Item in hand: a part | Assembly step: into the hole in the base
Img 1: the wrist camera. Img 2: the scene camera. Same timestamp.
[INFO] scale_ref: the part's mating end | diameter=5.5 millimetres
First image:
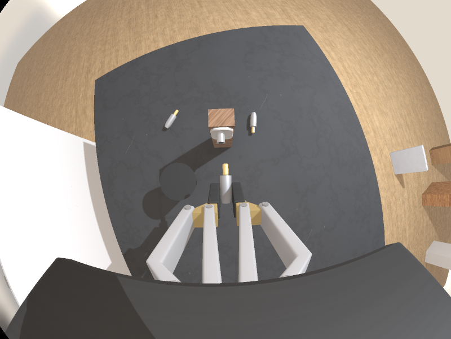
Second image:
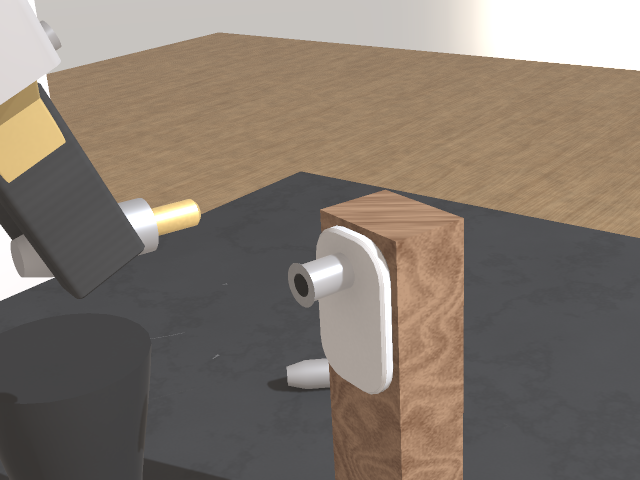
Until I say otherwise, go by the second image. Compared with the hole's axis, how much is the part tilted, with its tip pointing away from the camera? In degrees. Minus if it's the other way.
-1
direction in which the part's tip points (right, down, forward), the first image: [-0.02, -1.00, 0.09]
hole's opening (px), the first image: (220, 142)
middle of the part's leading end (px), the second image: (196, 211)
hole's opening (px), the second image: (301, 285)
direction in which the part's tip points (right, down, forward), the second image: [0.82, -0.25, 0.52]
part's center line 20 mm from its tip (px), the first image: (225, 185)
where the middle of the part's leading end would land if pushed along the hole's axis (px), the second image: (304, 180)
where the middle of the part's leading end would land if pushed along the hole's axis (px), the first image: (224, 136)
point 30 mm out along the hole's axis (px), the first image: (221, 170)
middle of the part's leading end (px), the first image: (225, 163)
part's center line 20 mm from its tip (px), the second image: (102, 236)
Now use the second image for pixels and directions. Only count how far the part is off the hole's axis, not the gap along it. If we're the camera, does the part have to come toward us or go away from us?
away from us
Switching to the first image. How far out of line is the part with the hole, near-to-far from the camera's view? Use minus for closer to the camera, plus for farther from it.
-26.2 mm
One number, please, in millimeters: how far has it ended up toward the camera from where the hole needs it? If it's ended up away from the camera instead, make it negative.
+26.2 mm
